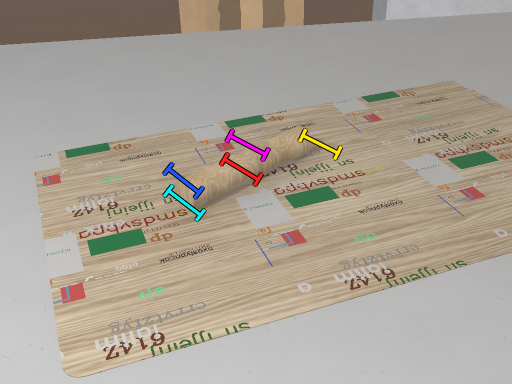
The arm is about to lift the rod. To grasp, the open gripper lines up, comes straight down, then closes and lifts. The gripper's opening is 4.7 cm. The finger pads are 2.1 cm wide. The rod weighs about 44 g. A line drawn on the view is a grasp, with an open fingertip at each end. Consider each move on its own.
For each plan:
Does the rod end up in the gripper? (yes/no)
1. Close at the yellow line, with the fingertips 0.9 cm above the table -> no
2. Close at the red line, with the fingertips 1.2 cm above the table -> yes
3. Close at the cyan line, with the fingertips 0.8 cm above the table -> yes
